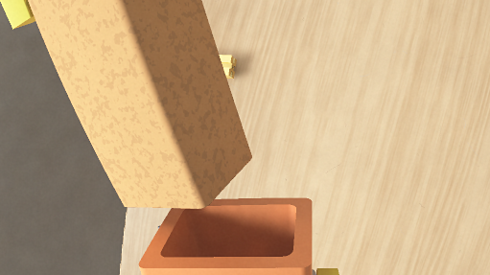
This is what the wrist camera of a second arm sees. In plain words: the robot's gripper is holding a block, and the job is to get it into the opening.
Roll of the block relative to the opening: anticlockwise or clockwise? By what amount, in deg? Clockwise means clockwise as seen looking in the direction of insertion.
Clockwise, 23 deg
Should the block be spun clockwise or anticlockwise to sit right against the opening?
anticlockwise
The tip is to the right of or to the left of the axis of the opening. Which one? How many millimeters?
Left, 11 mm
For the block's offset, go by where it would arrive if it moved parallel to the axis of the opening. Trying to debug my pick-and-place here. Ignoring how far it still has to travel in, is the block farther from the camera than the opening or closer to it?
Farther
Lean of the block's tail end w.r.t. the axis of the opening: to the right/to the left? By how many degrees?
Left, 13 deg
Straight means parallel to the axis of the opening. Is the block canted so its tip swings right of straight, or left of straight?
Right
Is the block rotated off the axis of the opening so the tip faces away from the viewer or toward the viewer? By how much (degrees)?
Away, 2 deg
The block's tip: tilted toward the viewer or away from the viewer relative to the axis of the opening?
Away
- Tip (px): (186, 181)
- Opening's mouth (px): (231, 228)
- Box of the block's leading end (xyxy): [121, 155, 255, 209]
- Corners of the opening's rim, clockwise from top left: (185, 206), (296, 204), (292, 256), (157, 257)
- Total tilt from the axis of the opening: 13 deg
